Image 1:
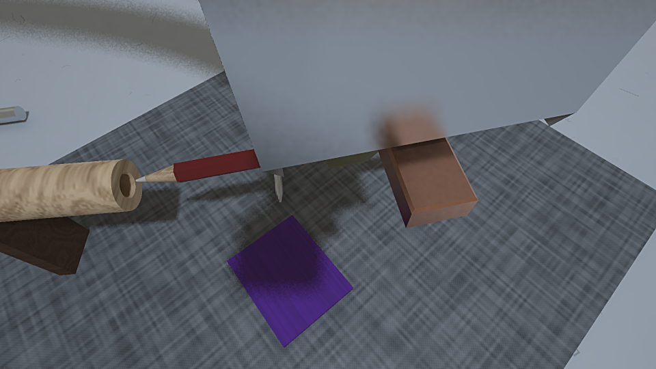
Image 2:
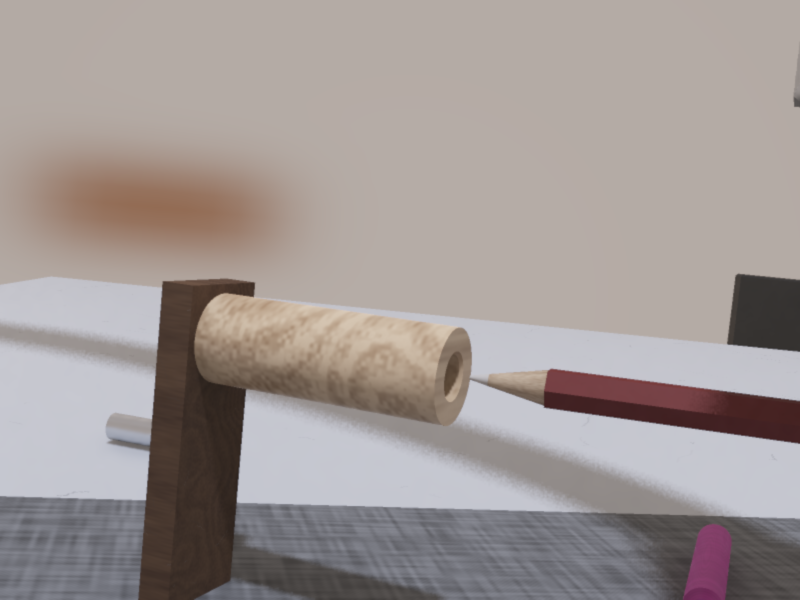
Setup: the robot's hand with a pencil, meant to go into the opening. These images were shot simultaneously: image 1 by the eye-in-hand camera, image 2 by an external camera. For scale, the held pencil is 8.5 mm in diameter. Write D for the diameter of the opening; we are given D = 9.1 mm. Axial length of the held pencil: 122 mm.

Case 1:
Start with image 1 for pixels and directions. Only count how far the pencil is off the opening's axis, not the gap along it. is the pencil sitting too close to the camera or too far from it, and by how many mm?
too far from the camera, 0.9 mm

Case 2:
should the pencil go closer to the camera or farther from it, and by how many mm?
closer to the camera, 0.9 mm

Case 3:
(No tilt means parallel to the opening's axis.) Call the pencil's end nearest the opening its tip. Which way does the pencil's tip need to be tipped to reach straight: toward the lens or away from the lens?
Away from the lens, by 4°.

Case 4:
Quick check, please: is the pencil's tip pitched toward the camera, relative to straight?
Yes

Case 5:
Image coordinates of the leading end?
(136, 180)

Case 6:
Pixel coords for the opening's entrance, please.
(127, 185)

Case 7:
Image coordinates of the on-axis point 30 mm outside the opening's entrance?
(205, 178)

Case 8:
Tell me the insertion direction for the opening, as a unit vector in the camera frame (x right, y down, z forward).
[-1.00, 0.08, -0.03]

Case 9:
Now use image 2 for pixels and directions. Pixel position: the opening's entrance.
(453, 376)

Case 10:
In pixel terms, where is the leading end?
(470, 377)

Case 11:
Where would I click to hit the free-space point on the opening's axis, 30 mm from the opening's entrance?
(599, 400)

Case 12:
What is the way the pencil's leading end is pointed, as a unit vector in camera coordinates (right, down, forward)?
[-0.95, -0.11, 0.28]

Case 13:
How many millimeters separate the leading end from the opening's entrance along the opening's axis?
2.9 mm

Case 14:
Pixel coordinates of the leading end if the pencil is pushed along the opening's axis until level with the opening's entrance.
(457, 375)

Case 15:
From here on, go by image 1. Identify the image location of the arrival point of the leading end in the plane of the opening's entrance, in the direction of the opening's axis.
(128, 181)
